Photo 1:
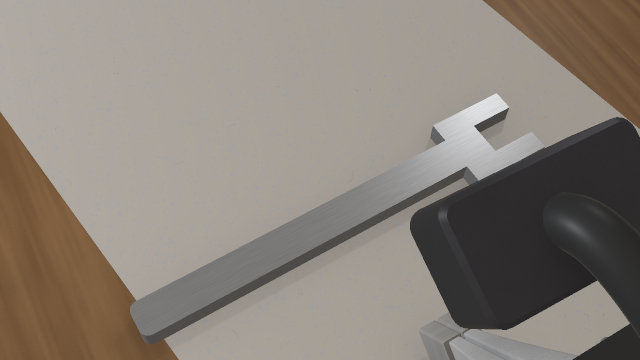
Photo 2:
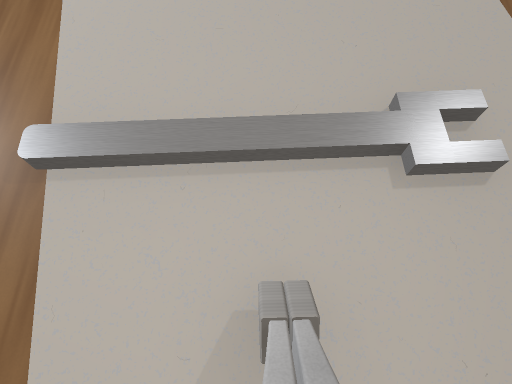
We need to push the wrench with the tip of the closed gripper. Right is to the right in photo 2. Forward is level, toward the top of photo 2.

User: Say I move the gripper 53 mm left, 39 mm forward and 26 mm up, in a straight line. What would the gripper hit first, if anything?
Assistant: Nothing

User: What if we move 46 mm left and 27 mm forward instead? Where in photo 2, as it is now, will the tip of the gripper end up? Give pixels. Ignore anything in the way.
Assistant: (162, 229)

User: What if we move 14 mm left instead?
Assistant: (244, 301)
